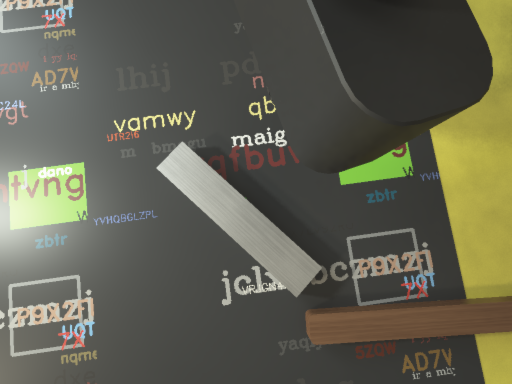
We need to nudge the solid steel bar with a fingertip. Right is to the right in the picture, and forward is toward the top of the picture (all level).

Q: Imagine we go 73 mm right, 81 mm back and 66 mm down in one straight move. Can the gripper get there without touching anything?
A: Yes
